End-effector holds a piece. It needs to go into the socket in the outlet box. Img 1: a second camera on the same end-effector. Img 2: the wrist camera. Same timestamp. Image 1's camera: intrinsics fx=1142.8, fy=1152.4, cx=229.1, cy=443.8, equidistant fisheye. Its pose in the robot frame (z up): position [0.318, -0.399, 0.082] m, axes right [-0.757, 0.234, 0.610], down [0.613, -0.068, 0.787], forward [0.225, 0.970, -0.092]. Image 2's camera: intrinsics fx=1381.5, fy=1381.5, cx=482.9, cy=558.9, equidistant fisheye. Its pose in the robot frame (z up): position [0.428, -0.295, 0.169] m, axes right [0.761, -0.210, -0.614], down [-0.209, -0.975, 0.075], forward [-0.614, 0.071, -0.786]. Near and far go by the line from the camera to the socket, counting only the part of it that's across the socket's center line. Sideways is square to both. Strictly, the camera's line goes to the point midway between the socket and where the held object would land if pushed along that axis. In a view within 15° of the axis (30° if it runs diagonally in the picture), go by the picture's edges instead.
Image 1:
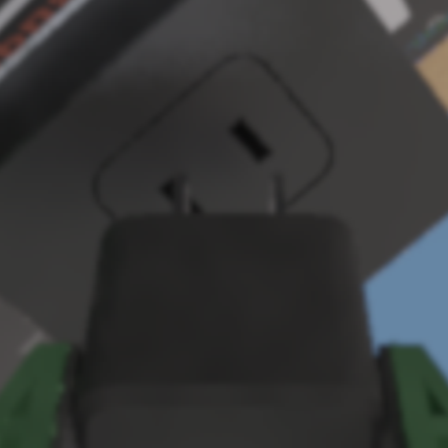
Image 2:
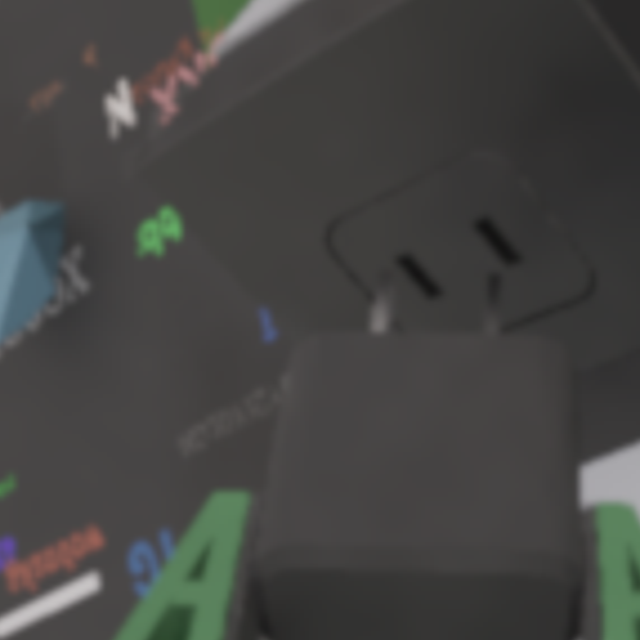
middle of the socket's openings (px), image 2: (457, 259)
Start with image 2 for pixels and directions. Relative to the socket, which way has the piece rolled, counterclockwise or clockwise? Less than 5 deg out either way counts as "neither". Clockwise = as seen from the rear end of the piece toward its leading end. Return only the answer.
clockwise
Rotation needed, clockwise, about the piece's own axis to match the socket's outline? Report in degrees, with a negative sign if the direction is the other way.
-38
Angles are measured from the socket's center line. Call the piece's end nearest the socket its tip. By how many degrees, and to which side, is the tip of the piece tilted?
12° to the left
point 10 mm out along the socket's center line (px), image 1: (234, 200)
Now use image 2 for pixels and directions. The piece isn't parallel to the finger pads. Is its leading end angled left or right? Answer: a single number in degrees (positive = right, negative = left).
0
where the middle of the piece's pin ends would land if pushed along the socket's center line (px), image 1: (217, 172)
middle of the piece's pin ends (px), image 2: (440, 290)
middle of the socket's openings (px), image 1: (215, 170)
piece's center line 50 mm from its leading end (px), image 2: (417, 608)
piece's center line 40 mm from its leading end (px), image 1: (228, 383)
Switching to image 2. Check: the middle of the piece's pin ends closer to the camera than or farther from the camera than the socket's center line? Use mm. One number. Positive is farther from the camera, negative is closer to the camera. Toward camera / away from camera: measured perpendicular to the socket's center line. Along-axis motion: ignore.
-0.2
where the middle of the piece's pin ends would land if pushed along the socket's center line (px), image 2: (455, 257)
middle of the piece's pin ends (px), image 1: (229, 191)
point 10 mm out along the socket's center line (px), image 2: (433, 311)
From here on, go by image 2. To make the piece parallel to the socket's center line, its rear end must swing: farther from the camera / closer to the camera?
farther
